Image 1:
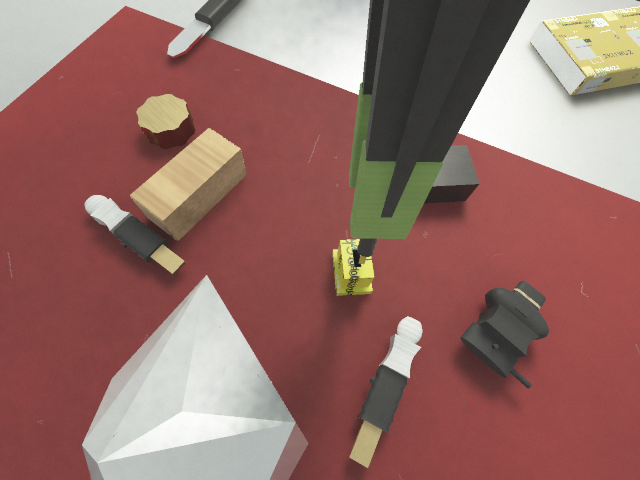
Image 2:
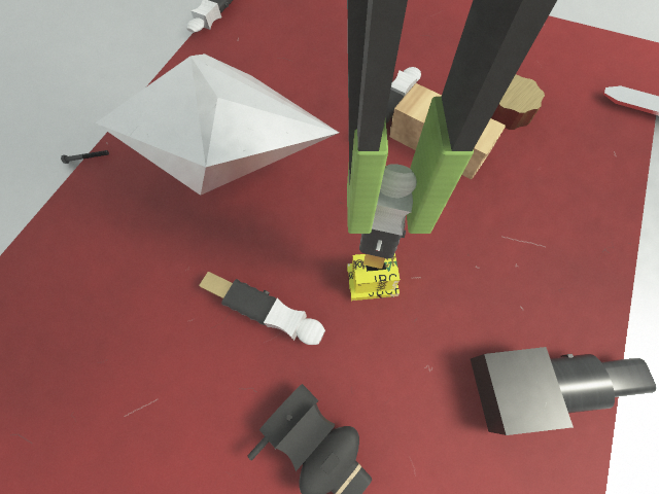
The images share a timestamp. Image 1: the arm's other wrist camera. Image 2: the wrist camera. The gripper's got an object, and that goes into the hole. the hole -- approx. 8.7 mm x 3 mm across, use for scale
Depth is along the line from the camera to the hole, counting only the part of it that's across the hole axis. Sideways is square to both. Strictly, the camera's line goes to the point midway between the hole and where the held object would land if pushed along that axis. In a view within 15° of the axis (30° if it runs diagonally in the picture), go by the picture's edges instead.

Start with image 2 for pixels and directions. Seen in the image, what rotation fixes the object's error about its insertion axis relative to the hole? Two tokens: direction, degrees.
anticlockwise 19

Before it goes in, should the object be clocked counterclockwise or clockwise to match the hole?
counterclockwise

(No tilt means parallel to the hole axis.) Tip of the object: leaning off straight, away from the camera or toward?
Toward

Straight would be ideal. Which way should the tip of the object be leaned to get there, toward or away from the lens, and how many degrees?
Away from the lens, 3°

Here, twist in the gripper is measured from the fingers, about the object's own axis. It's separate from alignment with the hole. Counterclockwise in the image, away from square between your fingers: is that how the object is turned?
No

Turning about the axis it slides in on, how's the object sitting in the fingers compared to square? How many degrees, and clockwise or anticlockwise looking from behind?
14 degrees clockwise

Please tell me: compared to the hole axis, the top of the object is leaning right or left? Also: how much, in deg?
Right, 1°

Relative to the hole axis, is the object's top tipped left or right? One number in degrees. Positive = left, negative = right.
-1

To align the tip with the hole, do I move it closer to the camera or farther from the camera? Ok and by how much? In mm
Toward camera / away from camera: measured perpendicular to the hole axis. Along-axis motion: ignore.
Farther, 2.2 mm

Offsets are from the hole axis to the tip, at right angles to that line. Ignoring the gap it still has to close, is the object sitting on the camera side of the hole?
Yes

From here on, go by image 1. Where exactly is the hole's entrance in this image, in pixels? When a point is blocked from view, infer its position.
x=356, y=258

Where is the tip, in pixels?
x=363, y=255

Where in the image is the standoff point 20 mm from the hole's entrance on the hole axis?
x=363, y=240

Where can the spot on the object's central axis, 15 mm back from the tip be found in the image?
x=367, y=241

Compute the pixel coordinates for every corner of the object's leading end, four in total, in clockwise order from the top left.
x=362, y=247, x=367, y=248, x=364, y=264, x=358, y=263

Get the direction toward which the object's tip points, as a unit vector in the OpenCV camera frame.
[0.00, 0.44, 0.90]

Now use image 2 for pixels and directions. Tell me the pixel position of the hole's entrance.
x=376, y=267

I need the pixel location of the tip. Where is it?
x=373, y=264

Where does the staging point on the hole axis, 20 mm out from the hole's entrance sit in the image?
x=380, y=250

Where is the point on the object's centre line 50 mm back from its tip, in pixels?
x=390, y=200

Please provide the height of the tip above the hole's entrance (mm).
8.4 mm

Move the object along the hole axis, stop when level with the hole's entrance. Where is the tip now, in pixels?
x=371, y=270

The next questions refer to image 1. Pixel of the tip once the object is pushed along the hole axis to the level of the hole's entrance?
x=360, y=262

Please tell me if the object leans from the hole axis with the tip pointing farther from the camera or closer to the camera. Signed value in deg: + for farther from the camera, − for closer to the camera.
0

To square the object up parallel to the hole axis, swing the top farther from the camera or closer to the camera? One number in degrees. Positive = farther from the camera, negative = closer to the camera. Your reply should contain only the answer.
0

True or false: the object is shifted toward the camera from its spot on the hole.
True

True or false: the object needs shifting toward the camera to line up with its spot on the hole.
False
